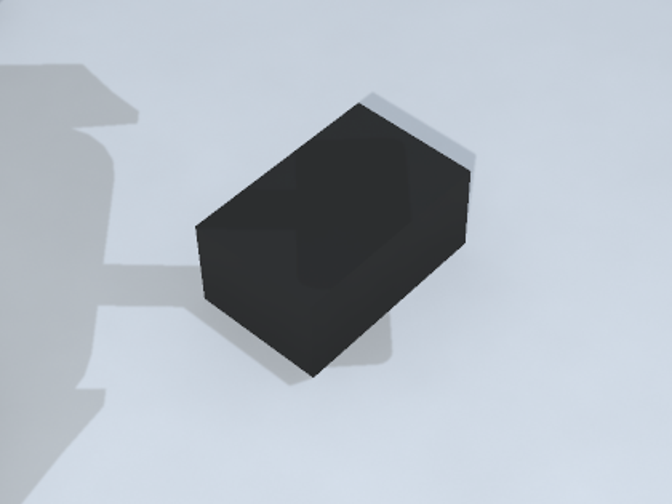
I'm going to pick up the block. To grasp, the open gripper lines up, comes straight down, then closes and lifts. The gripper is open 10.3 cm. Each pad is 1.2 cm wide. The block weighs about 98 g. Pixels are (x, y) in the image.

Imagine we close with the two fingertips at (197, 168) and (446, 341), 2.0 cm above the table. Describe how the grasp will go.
It's held firmly, and lifts cleanly.
